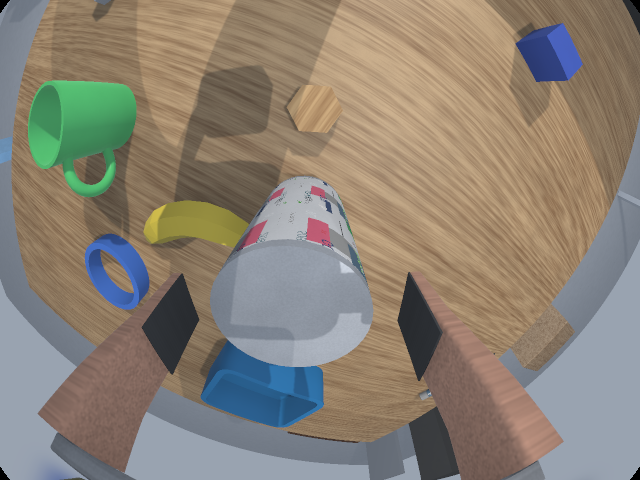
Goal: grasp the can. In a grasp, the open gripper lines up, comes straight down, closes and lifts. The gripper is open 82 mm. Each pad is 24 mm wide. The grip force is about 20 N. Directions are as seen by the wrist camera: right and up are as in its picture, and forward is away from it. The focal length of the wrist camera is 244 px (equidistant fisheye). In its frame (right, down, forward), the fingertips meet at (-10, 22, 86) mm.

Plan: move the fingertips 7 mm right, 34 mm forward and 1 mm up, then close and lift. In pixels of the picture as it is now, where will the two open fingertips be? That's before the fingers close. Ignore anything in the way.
(234, 282) and (393, 280)

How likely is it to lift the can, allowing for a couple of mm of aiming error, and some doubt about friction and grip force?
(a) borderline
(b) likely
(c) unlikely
a
